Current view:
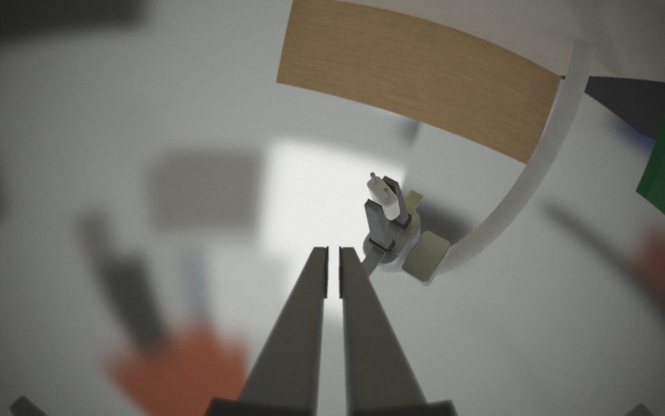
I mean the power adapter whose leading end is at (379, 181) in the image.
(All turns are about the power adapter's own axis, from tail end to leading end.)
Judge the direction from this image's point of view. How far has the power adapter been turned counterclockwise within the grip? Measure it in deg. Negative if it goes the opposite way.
-21
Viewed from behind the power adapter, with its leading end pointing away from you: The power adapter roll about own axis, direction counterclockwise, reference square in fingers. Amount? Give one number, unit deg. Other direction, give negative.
+21
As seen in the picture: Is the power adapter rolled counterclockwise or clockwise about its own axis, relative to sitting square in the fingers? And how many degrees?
Clockwise, 21 deg
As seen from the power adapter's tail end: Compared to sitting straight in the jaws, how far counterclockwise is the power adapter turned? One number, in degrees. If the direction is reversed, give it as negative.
+21
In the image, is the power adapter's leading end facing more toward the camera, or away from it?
Toward
